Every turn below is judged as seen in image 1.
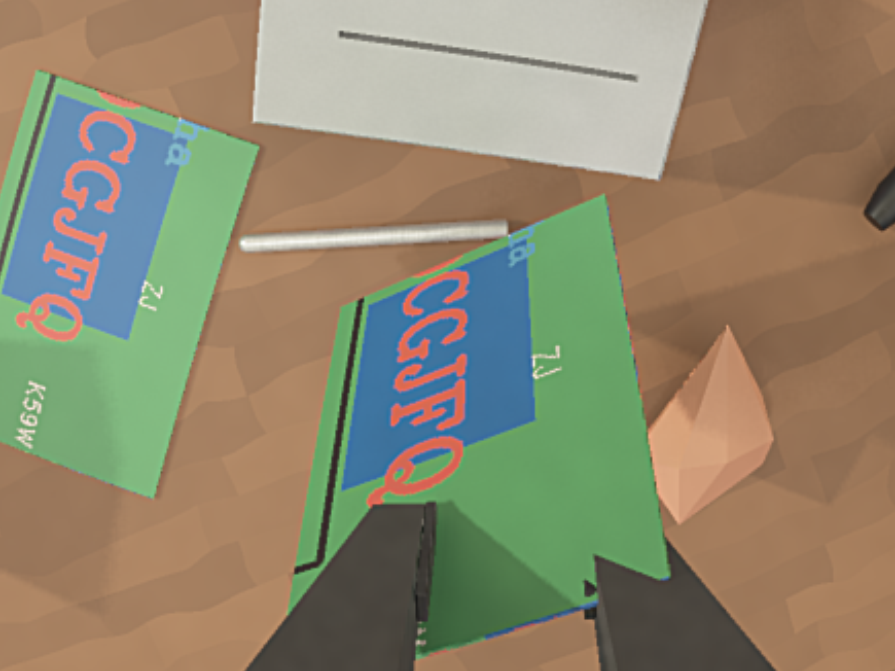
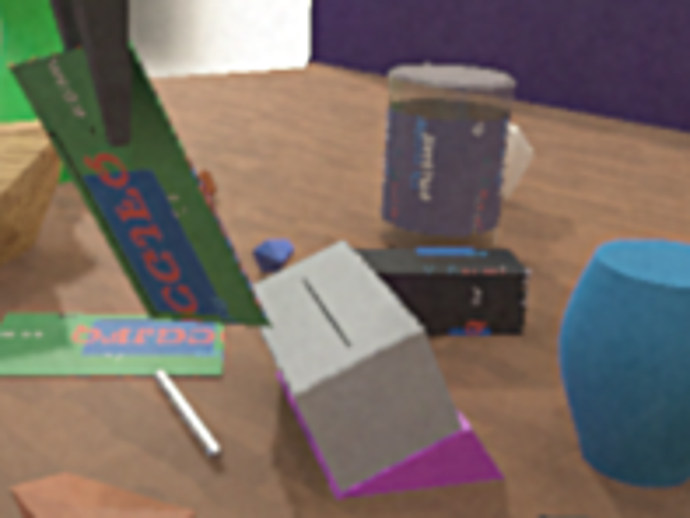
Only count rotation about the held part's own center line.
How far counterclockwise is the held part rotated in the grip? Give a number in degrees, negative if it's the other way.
26
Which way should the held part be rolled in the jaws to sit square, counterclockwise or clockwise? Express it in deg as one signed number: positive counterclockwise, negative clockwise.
-26
